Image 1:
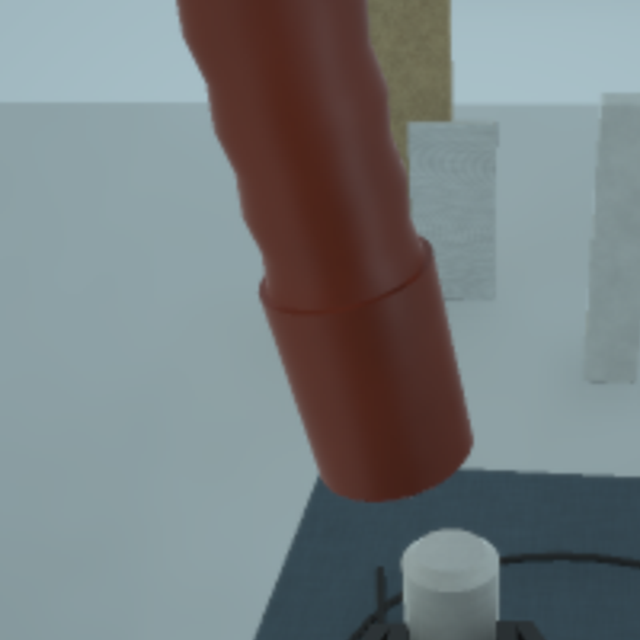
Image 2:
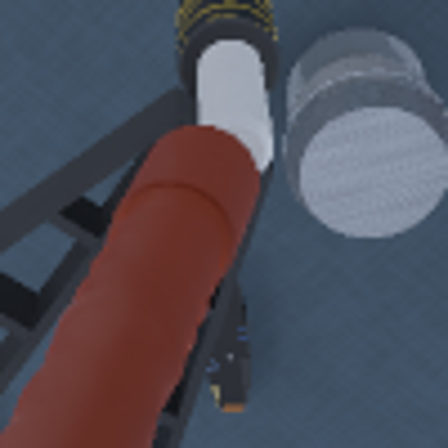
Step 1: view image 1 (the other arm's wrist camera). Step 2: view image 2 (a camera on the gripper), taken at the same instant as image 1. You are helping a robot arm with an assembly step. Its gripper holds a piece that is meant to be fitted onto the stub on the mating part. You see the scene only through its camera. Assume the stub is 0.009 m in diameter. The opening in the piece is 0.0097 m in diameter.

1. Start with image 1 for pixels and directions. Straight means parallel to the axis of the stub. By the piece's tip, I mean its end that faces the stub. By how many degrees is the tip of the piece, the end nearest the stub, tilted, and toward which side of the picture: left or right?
9.9° to the right

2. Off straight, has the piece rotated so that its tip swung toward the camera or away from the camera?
Away from the camera

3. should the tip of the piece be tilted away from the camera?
no

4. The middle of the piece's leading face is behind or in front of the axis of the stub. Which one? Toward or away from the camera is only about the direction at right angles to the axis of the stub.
in front

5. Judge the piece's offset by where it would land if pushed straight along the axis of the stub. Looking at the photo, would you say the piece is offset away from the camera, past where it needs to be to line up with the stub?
No

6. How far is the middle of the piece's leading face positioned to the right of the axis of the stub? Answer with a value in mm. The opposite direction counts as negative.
-4.4

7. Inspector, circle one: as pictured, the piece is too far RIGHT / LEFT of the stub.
Left
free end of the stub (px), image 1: (450, 549)
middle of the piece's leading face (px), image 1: (396, 453)
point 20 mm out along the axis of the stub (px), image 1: (446, 350)
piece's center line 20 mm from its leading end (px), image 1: (336, 234)
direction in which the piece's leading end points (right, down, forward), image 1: [0.19, 0.79, 0.58]
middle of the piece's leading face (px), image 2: (202, 178)
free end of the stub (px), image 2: (236, 151)
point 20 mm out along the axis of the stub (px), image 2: (243, 221)
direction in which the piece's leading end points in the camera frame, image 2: [0.32, -0.43, 0.84]
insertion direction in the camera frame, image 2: [0.13, -0.46, 0.88]
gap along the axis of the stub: 11.3 mm
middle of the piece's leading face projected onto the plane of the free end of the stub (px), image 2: (200, 141)
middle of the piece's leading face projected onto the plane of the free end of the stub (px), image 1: (401, 559)
